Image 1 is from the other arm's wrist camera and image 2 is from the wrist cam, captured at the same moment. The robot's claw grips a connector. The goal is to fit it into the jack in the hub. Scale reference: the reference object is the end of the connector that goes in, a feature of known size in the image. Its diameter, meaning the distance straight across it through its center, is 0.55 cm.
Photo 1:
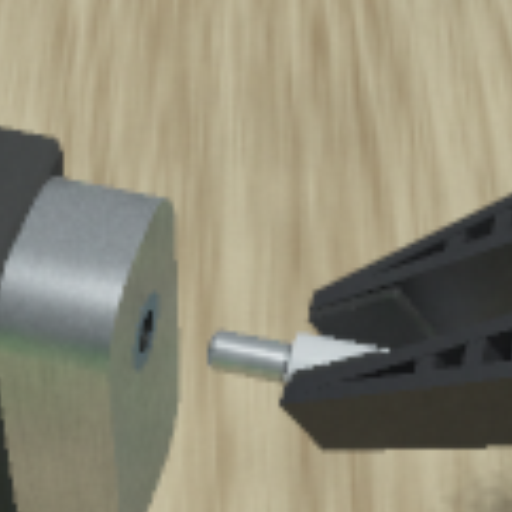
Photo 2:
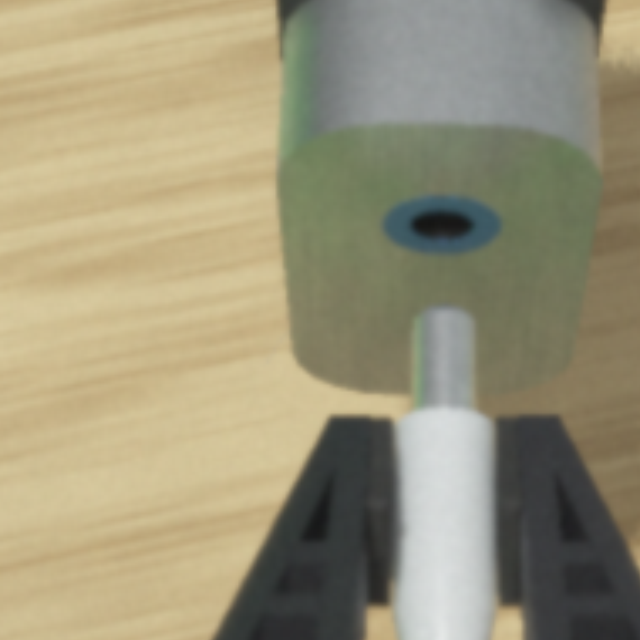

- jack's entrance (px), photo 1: [146, 331]
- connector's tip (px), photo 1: [210, 348]
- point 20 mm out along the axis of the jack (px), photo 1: [295, 362]
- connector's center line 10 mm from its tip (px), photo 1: [285, 363]
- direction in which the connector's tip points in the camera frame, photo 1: [-0.96, -0.16, 0.23]
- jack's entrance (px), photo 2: [441, 225]
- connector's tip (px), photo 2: [444, 315]
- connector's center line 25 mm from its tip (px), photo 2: [444, 584]
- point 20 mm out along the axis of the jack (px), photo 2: [440, 427]
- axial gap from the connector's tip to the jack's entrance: 8.6 mm
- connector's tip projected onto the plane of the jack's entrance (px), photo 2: [444, 231]
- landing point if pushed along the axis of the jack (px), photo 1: [147, 335]

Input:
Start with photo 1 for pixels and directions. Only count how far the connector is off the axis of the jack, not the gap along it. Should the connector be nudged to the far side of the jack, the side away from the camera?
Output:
No

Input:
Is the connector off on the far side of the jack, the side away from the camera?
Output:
Yes

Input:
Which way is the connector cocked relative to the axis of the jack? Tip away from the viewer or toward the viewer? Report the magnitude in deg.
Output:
toward, 0.3°

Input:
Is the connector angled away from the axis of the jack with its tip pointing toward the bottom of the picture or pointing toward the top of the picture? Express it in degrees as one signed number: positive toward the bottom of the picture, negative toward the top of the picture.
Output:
0.1
